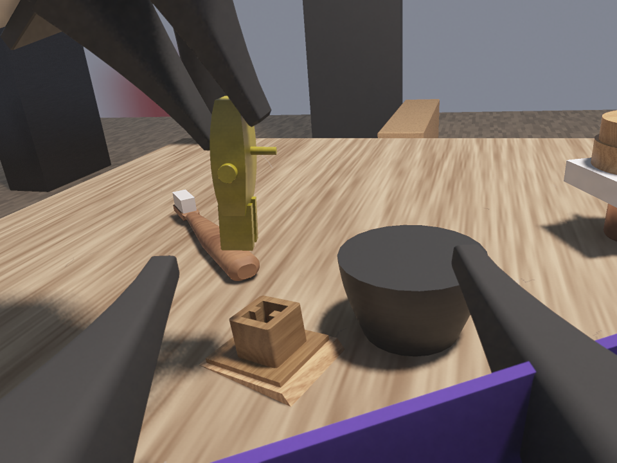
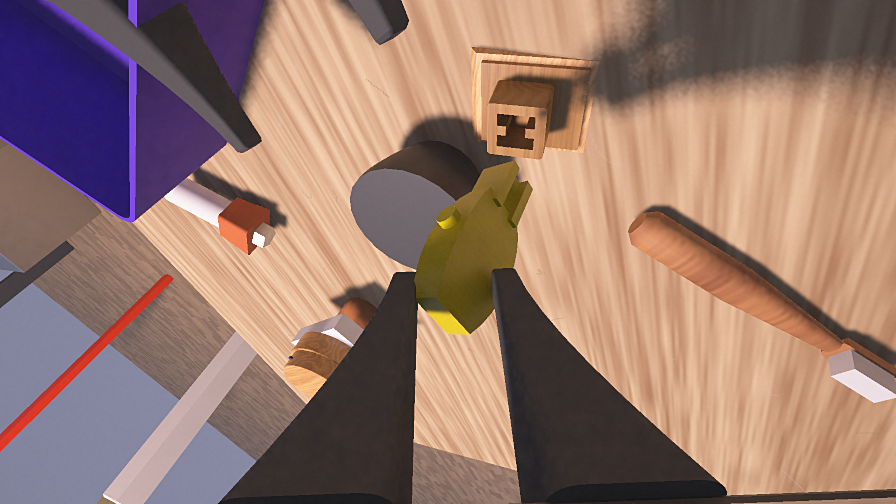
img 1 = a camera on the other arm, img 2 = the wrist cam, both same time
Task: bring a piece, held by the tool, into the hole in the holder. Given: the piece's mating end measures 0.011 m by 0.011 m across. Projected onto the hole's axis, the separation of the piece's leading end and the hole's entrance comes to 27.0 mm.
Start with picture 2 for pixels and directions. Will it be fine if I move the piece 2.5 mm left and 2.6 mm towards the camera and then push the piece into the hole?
No. That move goes the wrong way. Tilt the piece's back end 6° right and 6° towards the camera, pivoting on its tip. Twist it 31° clockwise, as seen from its back end. Move the piece 2.5 mm left and 2.6 mm away from the camera. Then slide it straight in.
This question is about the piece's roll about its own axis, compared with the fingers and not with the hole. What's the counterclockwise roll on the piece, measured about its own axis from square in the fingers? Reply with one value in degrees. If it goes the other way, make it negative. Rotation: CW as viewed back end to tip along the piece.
36
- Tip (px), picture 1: (240, 244)
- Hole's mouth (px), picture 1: (264, 311)
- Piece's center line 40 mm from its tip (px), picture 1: (233, 128)
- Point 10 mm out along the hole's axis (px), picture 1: (259, 287)
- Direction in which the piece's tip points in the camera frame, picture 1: [0.01, 0.94, 0.34]
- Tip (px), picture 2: (508, 178)
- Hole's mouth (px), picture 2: (515, 132)
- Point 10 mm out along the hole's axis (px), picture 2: (509, 149)
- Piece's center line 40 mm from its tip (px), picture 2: (456, 285)
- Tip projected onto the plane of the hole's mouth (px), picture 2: (524, 127)
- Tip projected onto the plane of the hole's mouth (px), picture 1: (255, 312)
